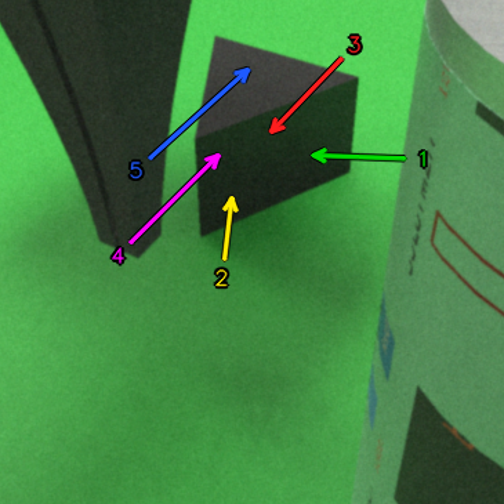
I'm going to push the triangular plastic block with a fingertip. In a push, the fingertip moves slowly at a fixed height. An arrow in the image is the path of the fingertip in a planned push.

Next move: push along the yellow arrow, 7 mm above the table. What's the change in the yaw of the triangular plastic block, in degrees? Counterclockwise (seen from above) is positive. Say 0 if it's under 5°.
-24

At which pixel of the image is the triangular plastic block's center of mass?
[256, 130]

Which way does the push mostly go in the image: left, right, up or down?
up
